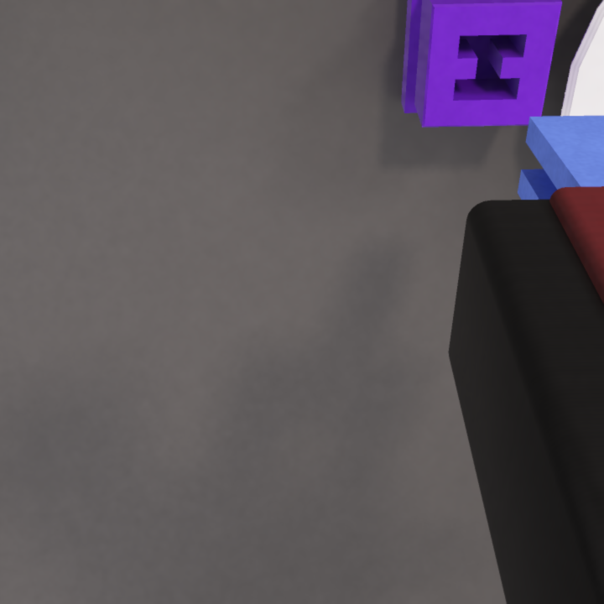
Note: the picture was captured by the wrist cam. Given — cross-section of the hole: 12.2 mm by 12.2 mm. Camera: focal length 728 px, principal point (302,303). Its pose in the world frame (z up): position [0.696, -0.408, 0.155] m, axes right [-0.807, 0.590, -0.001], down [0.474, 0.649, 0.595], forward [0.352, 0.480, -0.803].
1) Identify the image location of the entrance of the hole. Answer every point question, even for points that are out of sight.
(488,68)

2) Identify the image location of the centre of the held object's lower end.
(562,153)

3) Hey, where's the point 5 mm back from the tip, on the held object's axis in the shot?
(573,167)

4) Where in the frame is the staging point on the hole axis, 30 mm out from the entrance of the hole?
(528,133)

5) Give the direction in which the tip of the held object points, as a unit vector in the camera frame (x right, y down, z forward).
[0.00, -0.57, 0.82]

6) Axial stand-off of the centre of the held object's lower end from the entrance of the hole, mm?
37 mm

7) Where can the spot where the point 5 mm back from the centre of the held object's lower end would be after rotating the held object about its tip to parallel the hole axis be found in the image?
(572,168)

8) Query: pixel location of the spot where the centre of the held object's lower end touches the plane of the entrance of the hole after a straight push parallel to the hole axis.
(506,68)

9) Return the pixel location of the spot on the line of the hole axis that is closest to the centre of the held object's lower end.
(540,152)

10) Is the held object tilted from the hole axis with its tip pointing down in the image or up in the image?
down

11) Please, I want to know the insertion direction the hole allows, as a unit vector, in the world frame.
[0.00, 0.00, -1.00]

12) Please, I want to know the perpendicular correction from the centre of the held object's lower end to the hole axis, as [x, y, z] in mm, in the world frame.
[2.6, -1.9, 0.0]

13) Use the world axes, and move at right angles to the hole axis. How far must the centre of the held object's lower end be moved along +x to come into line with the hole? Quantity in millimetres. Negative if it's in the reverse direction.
3

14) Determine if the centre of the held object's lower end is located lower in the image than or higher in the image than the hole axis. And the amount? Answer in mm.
0 mm
